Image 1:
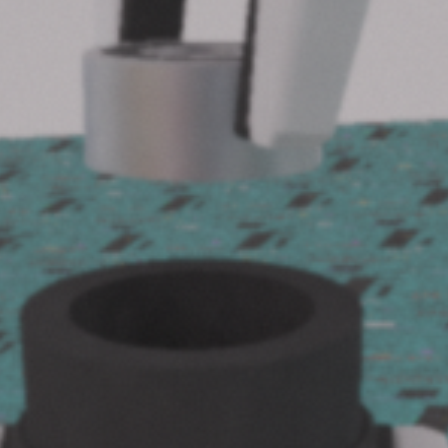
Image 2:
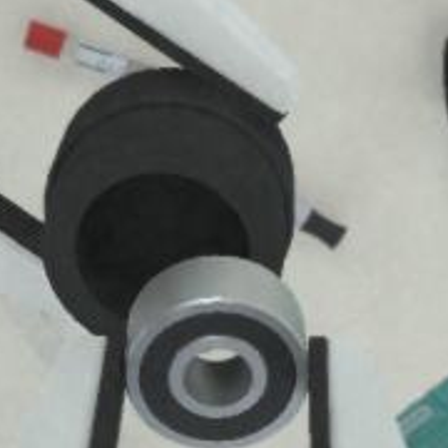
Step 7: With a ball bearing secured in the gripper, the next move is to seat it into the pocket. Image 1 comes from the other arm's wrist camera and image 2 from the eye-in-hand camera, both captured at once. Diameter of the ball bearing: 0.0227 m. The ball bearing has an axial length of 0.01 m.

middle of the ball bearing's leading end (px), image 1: (202, 161)
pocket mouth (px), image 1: (192, 307)
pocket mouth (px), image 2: (162, 253)
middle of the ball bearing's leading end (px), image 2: (216, 332)
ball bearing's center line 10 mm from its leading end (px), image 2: (218, 377)
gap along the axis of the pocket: 11.6 mm
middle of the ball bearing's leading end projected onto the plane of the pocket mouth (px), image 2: (220, 289)
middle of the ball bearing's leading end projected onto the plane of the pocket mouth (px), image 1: (205, 277)
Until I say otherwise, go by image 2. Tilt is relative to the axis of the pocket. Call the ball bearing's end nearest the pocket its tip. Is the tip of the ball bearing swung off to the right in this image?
No.
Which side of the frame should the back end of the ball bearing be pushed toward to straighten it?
Left
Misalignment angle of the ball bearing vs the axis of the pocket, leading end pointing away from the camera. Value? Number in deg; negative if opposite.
-2
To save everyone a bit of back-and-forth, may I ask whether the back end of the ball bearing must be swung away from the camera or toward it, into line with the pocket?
Toward
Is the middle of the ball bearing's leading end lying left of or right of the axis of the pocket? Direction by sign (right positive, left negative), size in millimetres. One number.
8.3
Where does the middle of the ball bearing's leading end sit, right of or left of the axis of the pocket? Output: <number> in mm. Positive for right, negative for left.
8.3
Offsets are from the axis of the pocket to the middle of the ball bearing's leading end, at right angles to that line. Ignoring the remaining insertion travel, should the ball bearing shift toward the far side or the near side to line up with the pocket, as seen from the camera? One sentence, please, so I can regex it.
It should shift toward the near side.
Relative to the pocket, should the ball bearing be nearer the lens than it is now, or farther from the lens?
Nearer
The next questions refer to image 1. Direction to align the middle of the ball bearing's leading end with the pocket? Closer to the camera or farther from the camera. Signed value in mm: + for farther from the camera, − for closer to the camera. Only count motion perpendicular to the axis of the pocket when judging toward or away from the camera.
-9.2
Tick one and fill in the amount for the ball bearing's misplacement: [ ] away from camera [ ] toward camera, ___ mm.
Away from camera, 9.2 mm
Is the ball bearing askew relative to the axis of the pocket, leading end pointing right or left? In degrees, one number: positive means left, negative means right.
1
